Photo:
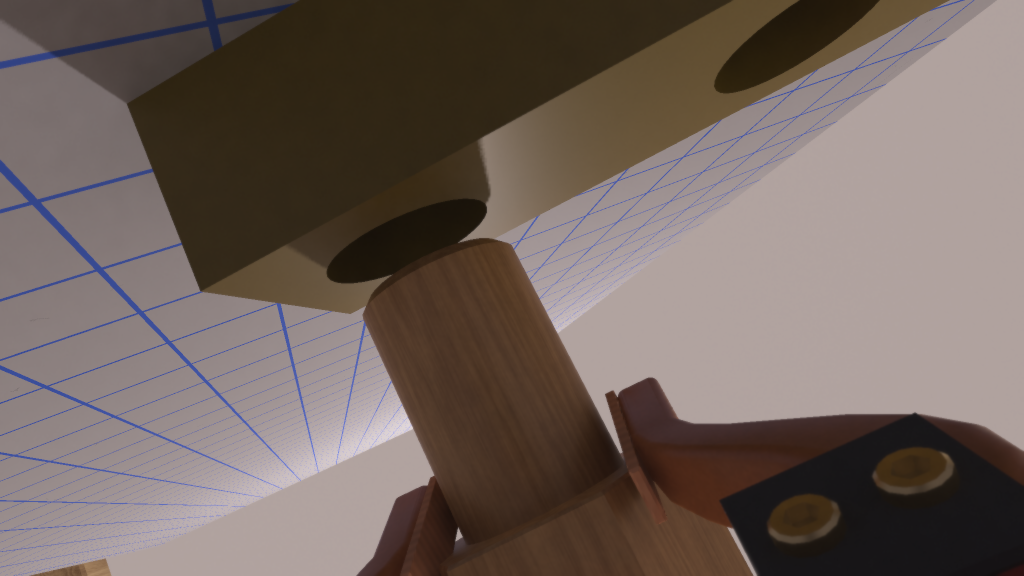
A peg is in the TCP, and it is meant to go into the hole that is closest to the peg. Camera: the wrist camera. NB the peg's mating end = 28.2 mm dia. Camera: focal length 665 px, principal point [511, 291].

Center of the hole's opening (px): [409, 243]
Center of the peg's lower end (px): [435, 274]
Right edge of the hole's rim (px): [487, 208]
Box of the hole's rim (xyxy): [326, 198, 486, 283]
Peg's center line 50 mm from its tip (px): [569, 550]
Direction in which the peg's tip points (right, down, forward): [-0.45, -0.87, 0.20]
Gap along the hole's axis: 6 mm
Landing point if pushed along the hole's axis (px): [421, 246]

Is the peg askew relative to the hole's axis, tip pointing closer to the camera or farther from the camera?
Farther

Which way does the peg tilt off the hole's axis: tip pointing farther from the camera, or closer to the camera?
Farther

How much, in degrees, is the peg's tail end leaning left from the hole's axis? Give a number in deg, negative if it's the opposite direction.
-1

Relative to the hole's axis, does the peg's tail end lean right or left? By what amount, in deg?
Right, 1 degree

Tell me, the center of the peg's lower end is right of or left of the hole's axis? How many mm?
Right, 2 mm

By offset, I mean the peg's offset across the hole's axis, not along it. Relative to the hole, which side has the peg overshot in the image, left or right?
Right

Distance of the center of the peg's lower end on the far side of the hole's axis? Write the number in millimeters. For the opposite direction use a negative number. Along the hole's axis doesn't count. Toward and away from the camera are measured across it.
+4

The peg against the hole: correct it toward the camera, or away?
toward the camera
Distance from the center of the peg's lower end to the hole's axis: 5 mm
